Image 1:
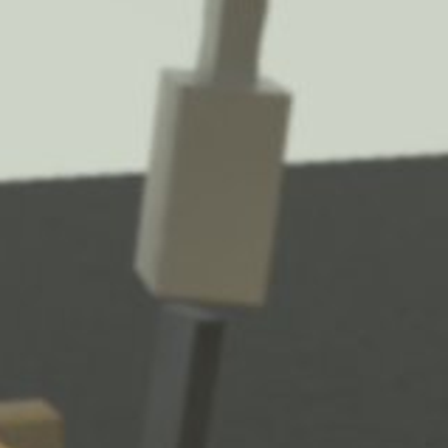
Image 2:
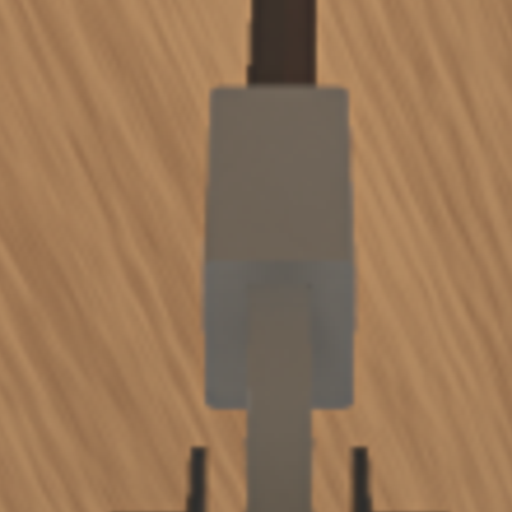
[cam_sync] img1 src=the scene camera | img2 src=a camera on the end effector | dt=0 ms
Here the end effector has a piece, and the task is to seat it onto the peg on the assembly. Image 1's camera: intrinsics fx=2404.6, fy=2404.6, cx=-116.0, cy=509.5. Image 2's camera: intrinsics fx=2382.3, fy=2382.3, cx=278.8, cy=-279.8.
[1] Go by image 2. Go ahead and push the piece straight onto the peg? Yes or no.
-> No. Turn the piece 22.3° counterclockwise, as seen from its tail end. Then push it straight on.
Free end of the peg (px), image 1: (193, 312)
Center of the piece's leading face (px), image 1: (197, 287)
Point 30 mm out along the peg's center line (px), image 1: (239, 10)
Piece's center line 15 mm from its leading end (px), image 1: (217, 138)
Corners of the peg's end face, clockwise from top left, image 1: (162, 304), (190, 305), (225, 320), (196, 319)
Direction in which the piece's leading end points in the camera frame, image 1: [-0.09, 0.95, 0.29]
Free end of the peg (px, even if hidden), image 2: (280, 136)
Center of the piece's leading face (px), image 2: (279, 156)
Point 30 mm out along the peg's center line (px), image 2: (271, 406)
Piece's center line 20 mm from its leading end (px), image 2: (279, 330)
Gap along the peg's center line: 3 mm
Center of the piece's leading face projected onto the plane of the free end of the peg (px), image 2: (279, 135)
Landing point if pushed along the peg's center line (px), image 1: (194, 312)

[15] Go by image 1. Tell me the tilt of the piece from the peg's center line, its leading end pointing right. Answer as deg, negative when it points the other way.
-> 1.1
